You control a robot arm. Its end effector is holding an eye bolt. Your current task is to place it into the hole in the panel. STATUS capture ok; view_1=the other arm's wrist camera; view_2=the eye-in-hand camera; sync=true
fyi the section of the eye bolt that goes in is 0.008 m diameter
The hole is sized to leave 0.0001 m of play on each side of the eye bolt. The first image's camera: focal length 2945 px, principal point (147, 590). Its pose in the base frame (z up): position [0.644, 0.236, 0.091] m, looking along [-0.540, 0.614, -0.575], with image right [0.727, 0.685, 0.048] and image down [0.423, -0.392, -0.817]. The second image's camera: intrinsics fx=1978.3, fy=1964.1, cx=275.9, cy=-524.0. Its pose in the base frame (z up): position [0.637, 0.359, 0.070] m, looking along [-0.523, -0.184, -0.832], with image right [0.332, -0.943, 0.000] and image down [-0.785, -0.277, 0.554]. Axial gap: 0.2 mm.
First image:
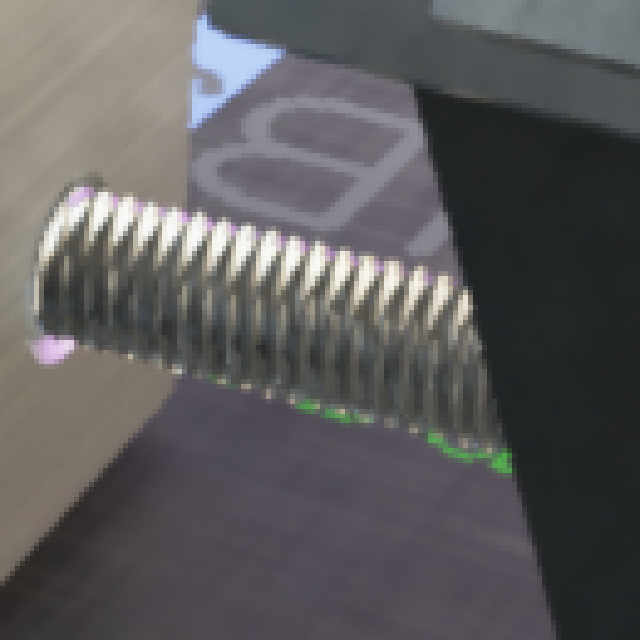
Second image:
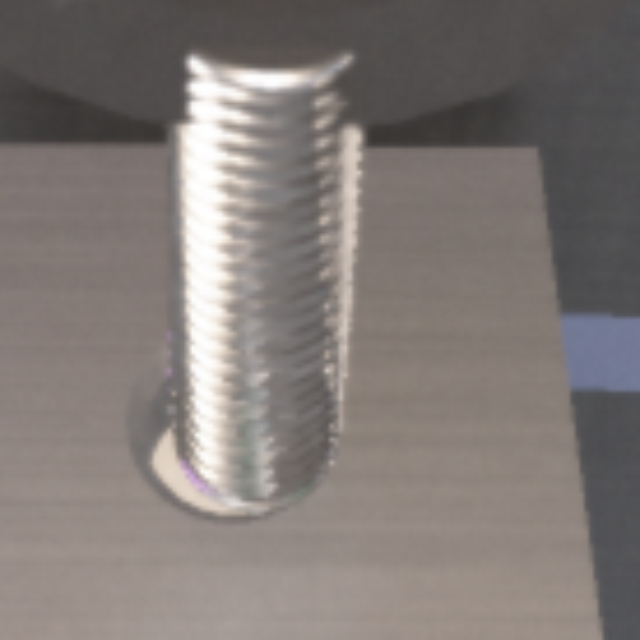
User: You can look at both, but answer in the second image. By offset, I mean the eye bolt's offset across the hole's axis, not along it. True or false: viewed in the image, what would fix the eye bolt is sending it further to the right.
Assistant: False

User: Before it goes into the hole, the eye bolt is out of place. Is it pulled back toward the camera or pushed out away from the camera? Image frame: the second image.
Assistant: Pulled back

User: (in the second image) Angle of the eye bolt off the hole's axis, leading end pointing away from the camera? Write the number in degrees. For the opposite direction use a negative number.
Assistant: 1

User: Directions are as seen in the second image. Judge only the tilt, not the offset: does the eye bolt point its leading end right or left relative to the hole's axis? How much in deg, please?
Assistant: left, 1°
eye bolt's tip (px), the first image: (65, 262)
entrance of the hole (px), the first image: (69, 268)
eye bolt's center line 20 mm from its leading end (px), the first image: (437, 356)
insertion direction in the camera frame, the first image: [-0.91, -0.27, 0.31]
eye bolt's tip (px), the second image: (255, 432)
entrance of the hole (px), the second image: (233, 417)
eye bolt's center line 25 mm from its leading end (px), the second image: (266, 90)
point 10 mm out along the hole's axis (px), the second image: (233, 289)
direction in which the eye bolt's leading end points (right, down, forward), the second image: [-0.02, 0.82, 0.57]
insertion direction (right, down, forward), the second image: [-0.01, 0.83, 0.55]
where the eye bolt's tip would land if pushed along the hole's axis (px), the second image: (255, 435)
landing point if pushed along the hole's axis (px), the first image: (60, 261)

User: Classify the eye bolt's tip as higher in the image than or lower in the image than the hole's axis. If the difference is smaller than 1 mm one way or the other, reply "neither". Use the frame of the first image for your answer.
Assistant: neither

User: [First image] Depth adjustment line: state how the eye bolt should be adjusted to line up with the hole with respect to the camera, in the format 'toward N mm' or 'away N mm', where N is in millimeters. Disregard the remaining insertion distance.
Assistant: away 1.4 mm

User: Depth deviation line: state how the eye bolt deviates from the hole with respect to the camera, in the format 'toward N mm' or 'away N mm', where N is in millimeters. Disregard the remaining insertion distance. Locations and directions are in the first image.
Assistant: toward 1.4 mm
